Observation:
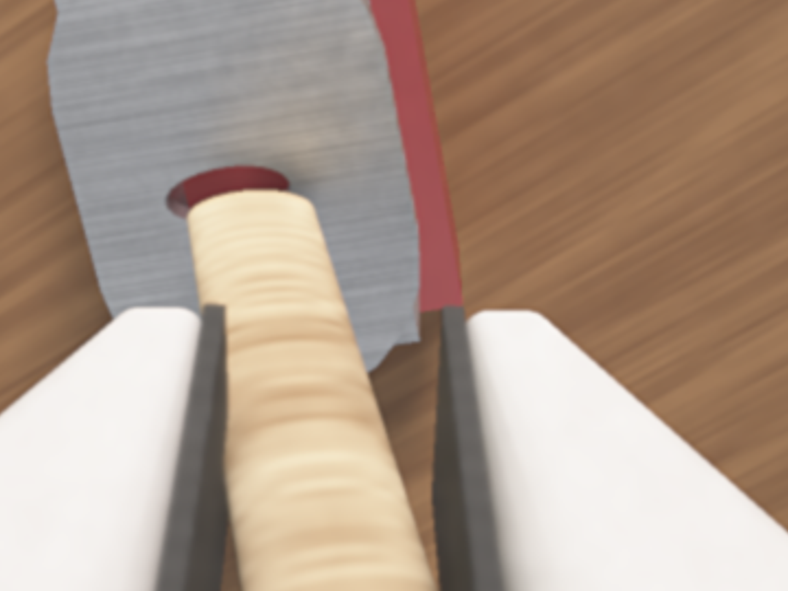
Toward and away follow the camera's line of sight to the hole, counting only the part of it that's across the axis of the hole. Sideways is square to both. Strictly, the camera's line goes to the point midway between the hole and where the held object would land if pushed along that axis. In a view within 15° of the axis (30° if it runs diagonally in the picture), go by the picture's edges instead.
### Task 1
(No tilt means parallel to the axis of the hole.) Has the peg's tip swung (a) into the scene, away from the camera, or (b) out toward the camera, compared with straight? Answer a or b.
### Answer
b
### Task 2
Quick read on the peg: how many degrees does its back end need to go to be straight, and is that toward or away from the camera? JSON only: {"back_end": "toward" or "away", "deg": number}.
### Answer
{"back_end": "toward", "deg": 2.7}
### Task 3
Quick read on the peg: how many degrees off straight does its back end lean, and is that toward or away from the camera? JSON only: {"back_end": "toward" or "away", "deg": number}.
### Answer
{"back_end": "away", "deg": 2.7}
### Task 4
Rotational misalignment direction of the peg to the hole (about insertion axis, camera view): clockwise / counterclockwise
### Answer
clockwise
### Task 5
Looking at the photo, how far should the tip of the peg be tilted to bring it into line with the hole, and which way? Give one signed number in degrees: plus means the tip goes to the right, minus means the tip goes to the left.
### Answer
15.0°
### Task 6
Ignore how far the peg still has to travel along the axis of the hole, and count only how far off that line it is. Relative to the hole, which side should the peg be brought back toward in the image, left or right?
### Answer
Left
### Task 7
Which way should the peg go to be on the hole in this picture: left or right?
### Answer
left
